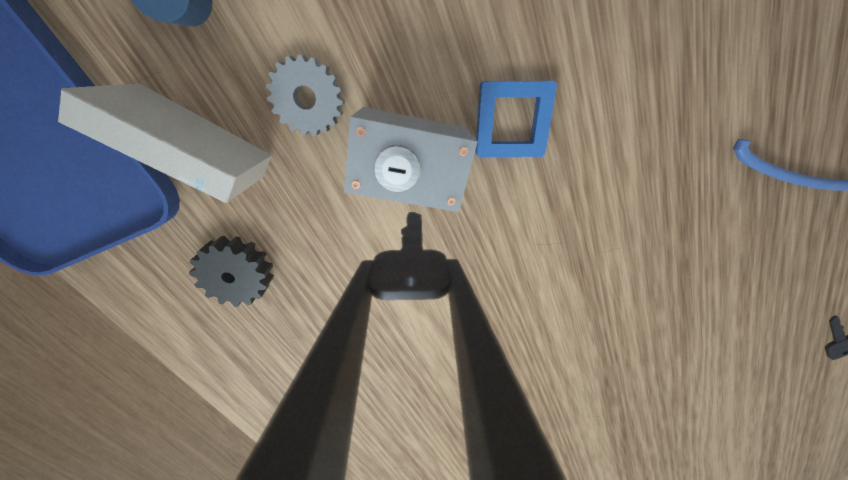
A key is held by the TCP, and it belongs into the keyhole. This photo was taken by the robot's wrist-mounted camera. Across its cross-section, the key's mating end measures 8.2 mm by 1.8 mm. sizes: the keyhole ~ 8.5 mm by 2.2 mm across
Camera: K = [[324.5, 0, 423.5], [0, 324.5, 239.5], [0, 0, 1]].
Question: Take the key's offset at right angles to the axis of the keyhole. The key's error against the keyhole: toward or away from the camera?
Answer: Away
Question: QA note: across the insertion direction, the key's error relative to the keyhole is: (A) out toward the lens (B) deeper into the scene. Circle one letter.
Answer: B
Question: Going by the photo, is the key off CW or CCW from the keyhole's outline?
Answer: It's off 11° CCW.
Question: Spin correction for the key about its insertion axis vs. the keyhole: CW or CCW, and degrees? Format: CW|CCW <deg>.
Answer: CW 11
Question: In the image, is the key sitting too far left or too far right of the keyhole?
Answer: Right
